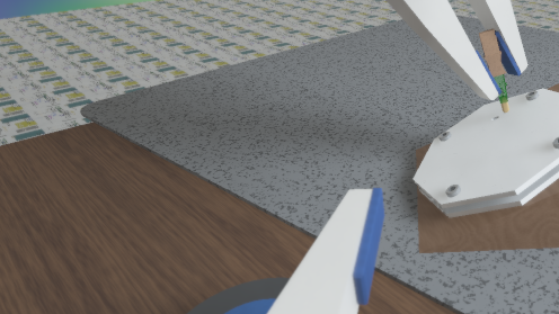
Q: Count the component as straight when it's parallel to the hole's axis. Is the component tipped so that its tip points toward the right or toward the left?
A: Its tip points toward the left.

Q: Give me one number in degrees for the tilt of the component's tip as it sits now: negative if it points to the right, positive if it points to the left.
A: +10°

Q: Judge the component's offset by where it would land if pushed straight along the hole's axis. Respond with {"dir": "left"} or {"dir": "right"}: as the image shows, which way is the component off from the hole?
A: {"dir": "right"}
